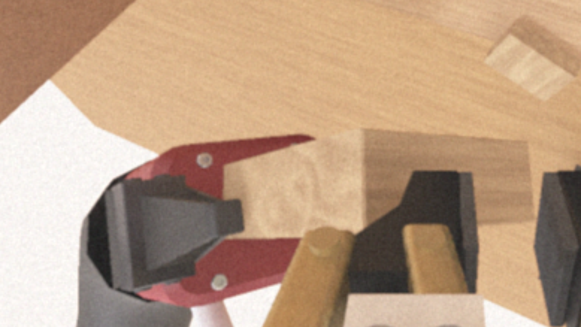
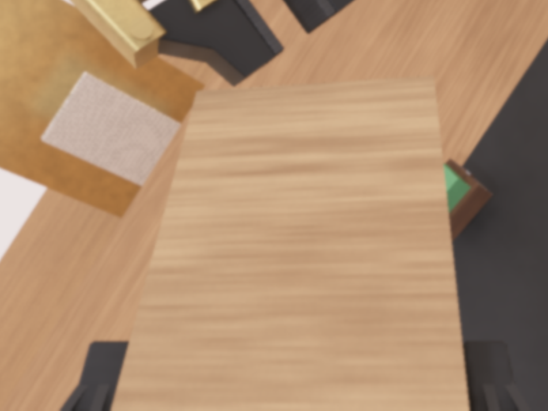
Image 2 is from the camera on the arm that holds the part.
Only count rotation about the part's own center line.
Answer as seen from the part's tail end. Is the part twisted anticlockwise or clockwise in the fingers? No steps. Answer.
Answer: anticlockwise
